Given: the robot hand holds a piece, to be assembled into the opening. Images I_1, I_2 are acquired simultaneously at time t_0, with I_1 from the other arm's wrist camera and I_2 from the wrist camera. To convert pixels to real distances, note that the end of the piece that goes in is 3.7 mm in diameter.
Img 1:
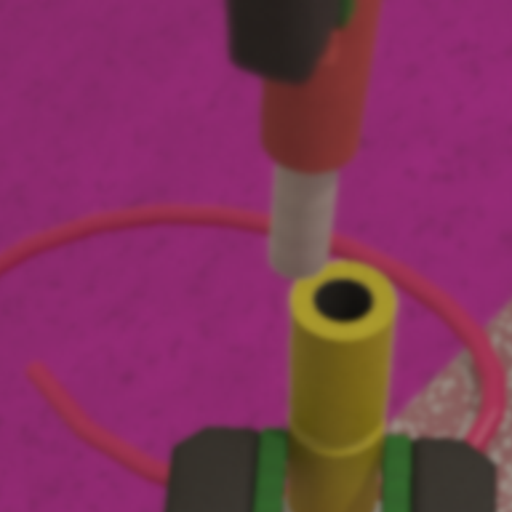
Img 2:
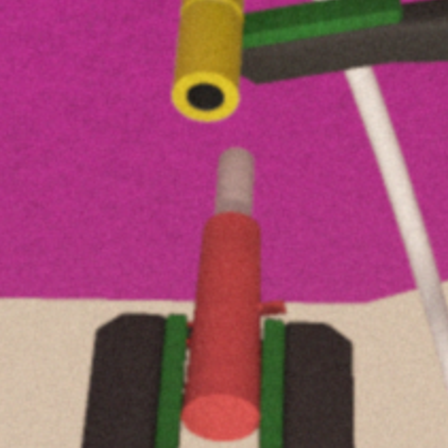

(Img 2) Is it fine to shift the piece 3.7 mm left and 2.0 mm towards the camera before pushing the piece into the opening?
No. Swing the piece's rear end 3 degrees away from the camera, pivoting on its tip. Then make that move, and slide it straight in.
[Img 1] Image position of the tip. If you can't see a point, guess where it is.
[297, 258]
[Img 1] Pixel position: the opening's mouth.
[343, 300]
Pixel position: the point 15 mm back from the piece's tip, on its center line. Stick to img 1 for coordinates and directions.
[315, 78]
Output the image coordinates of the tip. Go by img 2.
[236, 160]
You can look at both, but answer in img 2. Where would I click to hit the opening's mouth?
[205, 97]
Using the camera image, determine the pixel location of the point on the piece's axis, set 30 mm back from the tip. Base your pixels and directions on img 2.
[222, 391]
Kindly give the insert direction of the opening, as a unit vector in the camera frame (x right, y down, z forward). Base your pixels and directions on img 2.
[0.02, -0.76, 0.65]
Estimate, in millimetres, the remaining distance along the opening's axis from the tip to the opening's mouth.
6.9 mm
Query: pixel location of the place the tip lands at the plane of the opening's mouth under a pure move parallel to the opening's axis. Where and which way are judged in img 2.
[239, 113]
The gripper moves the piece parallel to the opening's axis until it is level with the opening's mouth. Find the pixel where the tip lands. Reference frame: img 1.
[296, 331]
